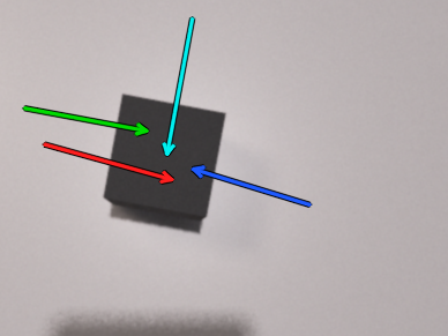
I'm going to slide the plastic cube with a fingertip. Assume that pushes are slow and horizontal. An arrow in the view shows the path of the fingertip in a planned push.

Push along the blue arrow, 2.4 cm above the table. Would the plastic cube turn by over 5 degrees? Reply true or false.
false
